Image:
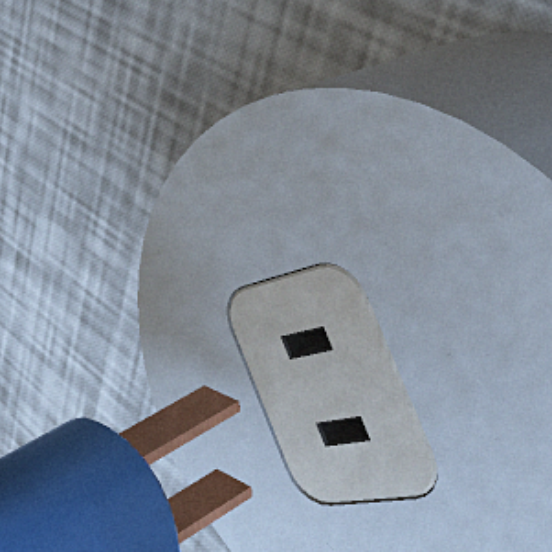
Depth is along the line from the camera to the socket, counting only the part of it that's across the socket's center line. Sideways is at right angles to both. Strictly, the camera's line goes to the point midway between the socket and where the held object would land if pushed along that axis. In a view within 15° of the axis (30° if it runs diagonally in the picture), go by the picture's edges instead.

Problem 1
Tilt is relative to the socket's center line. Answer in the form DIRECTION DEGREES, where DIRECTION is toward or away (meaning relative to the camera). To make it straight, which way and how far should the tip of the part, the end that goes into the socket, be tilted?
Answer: away 7.7
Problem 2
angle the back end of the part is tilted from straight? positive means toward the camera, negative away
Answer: -7.7°
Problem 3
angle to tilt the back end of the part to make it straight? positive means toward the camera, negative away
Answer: +7.7°
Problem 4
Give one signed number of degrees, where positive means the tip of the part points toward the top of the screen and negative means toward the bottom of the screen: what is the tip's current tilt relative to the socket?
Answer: 2.2
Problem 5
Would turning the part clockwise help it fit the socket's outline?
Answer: No.
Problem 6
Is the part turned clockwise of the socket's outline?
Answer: Yes.
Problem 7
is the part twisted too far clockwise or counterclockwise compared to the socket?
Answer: clockwise
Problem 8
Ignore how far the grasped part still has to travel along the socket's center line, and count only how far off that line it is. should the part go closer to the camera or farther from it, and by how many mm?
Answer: closer to the camera, 3.4 mm
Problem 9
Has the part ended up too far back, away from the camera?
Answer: Yes
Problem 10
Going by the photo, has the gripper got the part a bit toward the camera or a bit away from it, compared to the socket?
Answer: A bit away from the camera, 3.4 mm.
